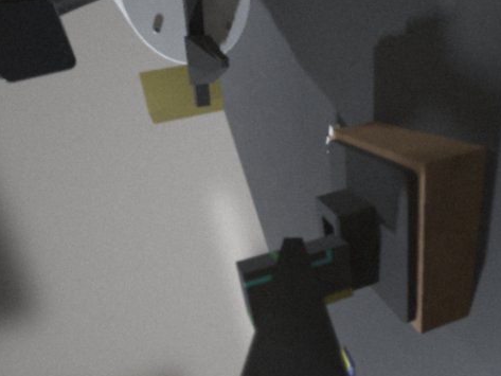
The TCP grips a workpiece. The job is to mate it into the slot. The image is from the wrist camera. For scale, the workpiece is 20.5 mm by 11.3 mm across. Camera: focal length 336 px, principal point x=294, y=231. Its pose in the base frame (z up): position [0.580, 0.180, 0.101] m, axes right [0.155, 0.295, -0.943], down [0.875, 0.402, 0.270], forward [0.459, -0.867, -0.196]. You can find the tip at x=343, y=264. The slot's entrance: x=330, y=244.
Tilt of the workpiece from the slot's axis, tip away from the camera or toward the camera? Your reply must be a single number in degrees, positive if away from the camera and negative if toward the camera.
5
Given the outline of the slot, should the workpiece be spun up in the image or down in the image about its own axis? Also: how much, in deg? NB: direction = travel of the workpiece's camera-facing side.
6° down
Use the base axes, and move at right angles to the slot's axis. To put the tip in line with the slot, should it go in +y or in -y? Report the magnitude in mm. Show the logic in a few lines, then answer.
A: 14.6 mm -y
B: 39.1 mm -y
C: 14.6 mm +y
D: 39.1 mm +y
Move down in the image ≈ -8.6 mm, along [0.83, 0.56, 0.00]
Move away from the camera ≈ 11.8 mm, along [0.56, -0.83, 0.00]
y: -8.6 × 0.56 + 11.8 × -0.83 = -14.6 mm
Final answer: A
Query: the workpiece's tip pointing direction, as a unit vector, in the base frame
[0.05, -0.07, -1.00]
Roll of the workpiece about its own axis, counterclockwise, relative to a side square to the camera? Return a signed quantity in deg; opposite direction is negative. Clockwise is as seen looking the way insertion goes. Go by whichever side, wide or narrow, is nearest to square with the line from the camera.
-30
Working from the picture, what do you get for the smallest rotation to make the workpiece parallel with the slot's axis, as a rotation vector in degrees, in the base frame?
[4, 3, 0]
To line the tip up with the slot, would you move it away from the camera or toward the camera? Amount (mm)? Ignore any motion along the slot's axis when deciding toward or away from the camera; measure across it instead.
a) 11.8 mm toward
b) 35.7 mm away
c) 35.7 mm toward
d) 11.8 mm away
d
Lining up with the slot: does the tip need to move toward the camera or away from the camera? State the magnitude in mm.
11.8 mm away
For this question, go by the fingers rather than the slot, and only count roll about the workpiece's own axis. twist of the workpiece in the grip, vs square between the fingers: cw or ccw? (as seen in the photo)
ccw
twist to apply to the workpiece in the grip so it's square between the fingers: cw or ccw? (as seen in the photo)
cw
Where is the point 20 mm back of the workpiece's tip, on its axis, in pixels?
x=291, y=280
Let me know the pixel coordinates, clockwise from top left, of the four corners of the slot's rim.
x=321, y=214, x=333, y=226, x=339, y=274, x=327, y=259
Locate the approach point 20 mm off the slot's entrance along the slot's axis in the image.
x=282, y=259
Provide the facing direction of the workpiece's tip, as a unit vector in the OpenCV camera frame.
[0.93, -0.25, 0.28]
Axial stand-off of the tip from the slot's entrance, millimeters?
1.0 mm
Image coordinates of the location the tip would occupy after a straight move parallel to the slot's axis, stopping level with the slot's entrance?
x=346, y=263
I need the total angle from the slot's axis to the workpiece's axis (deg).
5
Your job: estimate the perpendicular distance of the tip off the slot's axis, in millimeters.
14.6
